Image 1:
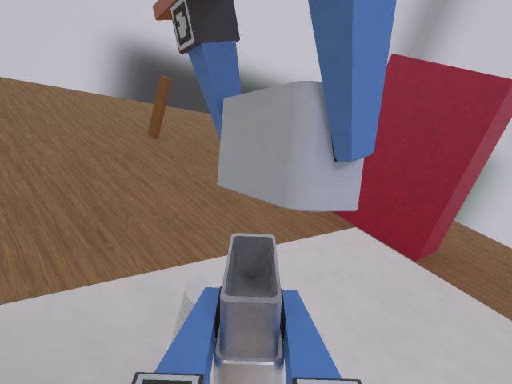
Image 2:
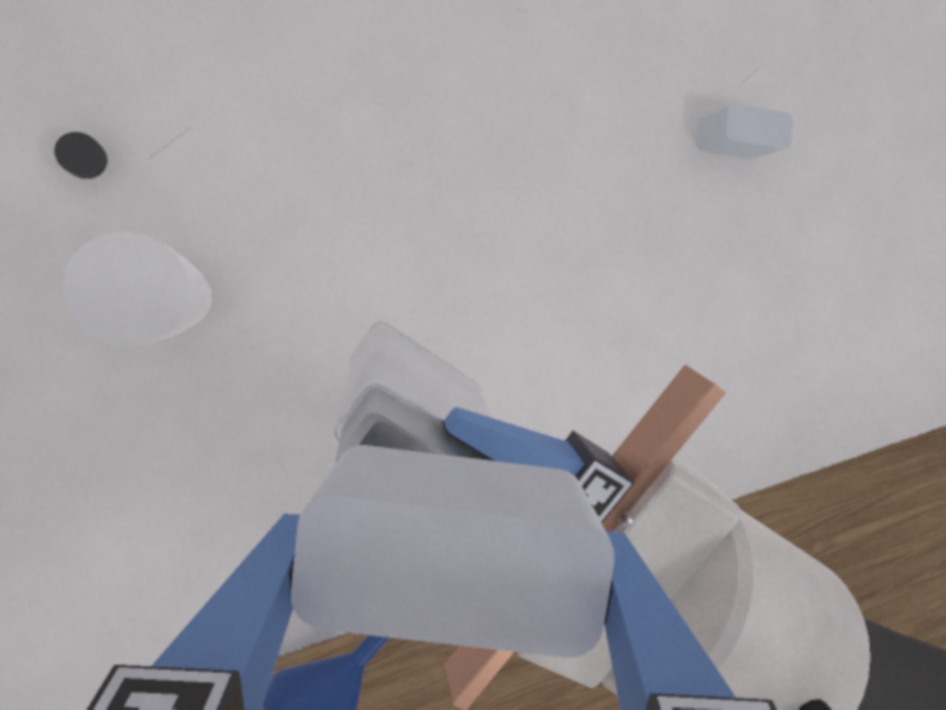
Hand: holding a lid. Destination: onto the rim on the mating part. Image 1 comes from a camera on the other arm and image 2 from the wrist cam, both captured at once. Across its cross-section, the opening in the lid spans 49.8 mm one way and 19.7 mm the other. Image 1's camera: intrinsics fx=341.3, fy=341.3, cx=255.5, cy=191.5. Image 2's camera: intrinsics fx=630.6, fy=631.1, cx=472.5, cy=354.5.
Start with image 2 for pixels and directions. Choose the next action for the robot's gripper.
Tilt the lid's back end 5.3 deg right and 9.2 deg to the far side, pivoting on its leading end. Turn it 28.2 deg clockwise, as seen from its back end. Shift the lid 5.4 mm left and 5.3 mm to the far side. Then slide it straight on.
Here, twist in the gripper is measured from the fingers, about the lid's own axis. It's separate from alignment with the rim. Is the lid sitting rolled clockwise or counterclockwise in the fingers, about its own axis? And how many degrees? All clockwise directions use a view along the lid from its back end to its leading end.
clockwise, 3.8 deg
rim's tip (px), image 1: (252, 261)
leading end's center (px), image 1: (277, 195)
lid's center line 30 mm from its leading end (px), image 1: (286, 102)
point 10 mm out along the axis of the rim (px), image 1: (253, 235)
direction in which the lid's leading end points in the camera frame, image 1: [-0.09, 0.99, 0.12]
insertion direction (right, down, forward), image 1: [-0.03, 0.96, 0.29]
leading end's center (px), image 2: (455, 509)
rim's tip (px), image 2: (429, 483)
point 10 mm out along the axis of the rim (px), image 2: (431, 502)
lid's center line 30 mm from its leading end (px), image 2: (452, 574)
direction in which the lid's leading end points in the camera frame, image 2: [-0.01, -0.13, 0.99]
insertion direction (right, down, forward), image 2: [-0.12, -0.27, 0.96]
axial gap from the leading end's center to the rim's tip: 24.7 mm
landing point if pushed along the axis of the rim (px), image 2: (447, 461)
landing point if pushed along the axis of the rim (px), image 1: (273, 262)
